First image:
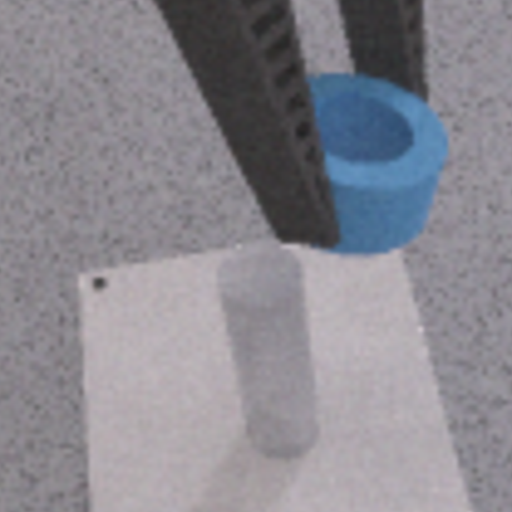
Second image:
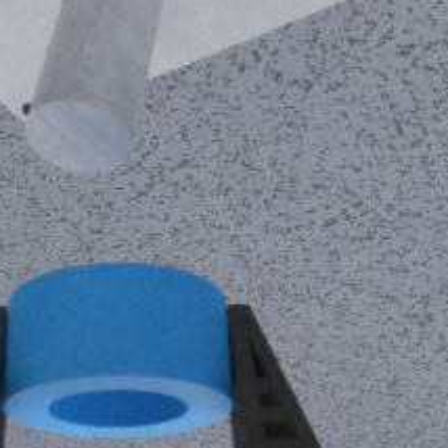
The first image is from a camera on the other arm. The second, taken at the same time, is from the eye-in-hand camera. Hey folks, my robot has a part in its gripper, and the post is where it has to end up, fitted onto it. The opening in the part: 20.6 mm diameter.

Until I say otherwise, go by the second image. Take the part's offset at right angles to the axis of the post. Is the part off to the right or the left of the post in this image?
The right

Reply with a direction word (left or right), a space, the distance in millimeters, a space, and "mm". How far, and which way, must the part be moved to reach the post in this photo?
left 11.5 mm

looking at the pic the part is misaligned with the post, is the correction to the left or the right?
to the left

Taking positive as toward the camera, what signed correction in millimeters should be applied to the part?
+13.3 mm

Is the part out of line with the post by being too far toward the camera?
No

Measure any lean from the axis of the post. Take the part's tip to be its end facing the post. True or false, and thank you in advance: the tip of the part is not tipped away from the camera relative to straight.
True

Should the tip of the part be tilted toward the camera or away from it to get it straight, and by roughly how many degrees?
Away from the camera, 8°

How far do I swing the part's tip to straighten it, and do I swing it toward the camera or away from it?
8°, away from the camera

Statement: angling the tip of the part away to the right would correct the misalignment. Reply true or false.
true

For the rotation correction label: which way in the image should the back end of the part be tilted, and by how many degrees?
Left, 11°

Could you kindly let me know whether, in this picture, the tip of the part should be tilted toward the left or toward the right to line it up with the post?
The tip should be tilted toward the right.
